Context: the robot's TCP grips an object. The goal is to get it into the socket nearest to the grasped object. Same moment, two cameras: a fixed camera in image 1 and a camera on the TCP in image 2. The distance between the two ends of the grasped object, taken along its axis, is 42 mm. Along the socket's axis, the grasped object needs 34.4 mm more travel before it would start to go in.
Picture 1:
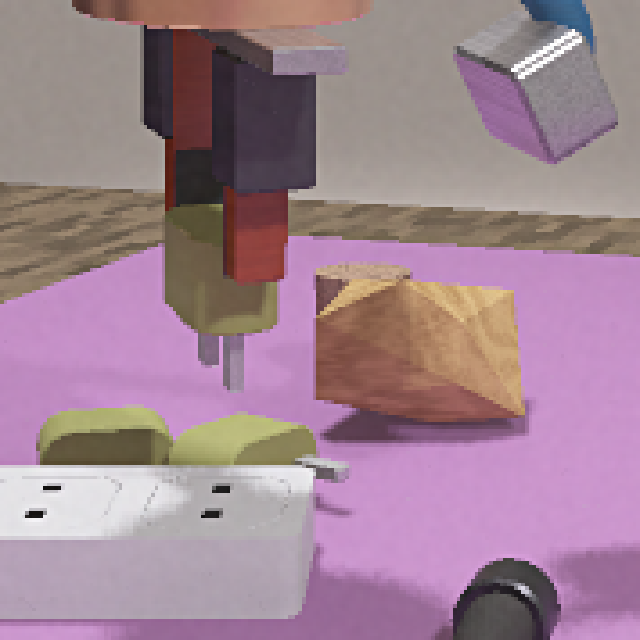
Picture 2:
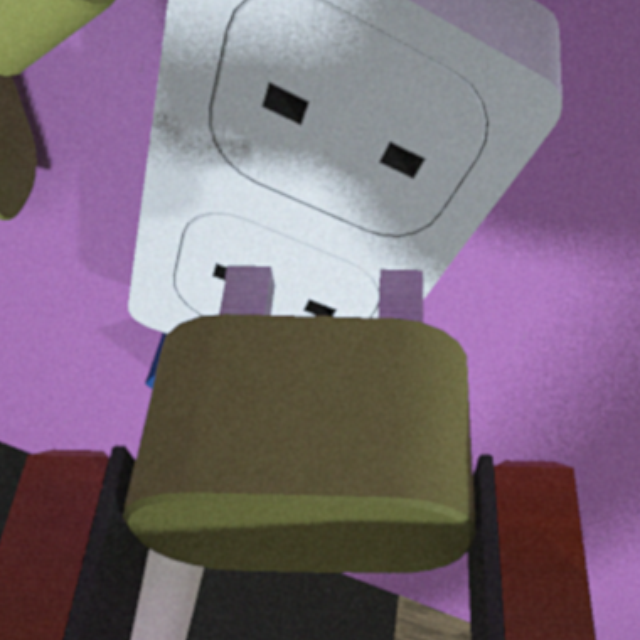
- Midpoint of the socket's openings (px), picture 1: (217, 500)
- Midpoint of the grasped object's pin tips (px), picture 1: (220, 376)
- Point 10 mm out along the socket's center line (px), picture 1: (216, 464)
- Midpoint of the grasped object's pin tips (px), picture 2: (326, 274)
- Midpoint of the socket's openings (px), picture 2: (345, 133)
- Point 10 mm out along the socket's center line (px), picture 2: (337, 170)
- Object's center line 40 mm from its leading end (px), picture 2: (304, 526)
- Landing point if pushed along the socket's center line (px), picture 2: (356, 129)
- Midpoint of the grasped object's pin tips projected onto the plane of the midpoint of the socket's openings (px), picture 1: (222, 502)
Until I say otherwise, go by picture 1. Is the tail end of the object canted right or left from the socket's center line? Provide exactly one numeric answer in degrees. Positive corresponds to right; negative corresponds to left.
+1
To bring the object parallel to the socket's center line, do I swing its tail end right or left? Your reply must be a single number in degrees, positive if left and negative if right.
+1
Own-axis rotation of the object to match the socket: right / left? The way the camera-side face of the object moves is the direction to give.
Left
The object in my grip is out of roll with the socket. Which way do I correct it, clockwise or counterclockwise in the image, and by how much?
Clockwise, by 24°.
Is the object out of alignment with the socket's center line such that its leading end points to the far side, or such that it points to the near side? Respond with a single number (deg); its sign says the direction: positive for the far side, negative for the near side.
+5
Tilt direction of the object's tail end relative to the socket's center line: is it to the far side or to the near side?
Near side
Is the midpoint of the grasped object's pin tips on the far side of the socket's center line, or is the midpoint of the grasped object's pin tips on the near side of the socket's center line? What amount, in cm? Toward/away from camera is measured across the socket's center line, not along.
Near side, 0.17 cm
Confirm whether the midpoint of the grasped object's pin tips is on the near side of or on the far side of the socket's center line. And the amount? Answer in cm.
Near side, 0.17 cm
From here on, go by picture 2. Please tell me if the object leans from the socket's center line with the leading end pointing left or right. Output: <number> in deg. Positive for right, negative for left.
-5
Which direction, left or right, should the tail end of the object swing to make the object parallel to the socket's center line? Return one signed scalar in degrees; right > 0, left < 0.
-5
